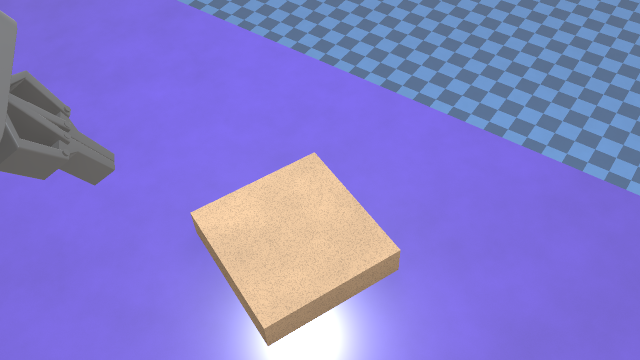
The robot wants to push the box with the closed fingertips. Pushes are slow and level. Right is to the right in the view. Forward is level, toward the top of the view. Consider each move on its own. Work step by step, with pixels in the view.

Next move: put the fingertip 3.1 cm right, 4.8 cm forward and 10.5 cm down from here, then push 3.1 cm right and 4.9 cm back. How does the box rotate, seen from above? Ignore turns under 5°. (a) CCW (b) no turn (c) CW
Center of mass: (293, 240)
Path: (189, 208) to (219, 255)
Looking along the push, its line passes 5.6 cm right of the center of mass.
Pushing on the right turns it counterclockwise.
Answer: a

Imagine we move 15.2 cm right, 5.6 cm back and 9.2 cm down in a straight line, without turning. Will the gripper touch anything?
Path of the gripper's tip: (104, 169) to (332, 305)
Height above the table: 11.7 cm to 2.6 cm
After 17.2 cm, a finger hits the box at (301, 293).
Answer: Yes.

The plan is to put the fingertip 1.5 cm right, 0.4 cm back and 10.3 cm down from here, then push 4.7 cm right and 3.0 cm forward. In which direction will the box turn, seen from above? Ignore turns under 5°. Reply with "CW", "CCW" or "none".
Center of mass: (293, 240)
Path: (159, 258) to (221, 227)
Looking along the push, its line passes 4.5 cm left of the center of mass.
Pushing on the left turns it clockwise.
Answer: CW

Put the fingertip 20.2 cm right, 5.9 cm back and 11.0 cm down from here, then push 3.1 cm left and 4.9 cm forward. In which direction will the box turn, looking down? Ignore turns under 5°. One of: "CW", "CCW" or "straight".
Center of mass: (293, 240)
Path: (398, 320) to (354, 265)
Looking along the push, its line passes 3.1 cm right of the center of mass.
Pushing on the right turns it counterclockwise.
Answer: CCW

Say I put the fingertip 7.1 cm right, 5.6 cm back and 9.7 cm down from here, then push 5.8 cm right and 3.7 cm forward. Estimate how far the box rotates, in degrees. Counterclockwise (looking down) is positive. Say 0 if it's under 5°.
Center of mass: (293, 240)
Path: (222, 311) to (302, 266)
Looking along the push, its line passes 2.9 cm right of the center of mass.
Pushing on the right turns it counterclockwise.
Answer: 22
